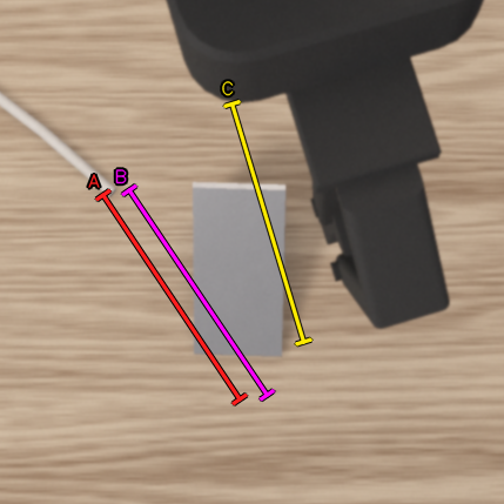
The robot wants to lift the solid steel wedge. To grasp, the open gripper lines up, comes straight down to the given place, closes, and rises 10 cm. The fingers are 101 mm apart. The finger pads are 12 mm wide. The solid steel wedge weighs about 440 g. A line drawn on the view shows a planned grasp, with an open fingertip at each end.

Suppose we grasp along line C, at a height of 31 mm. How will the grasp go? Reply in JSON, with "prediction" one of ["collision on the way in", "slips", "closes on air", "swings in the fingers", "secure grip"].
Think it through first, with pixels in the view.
Open fingertips: (232, 104) and (303, 341)
Way in: clear.
The fingers overlap it by 14 mm from their tips.
They meet a corner or a slope.
That's too steep for friction to hold.
Answer: {"prediction": "slips"}
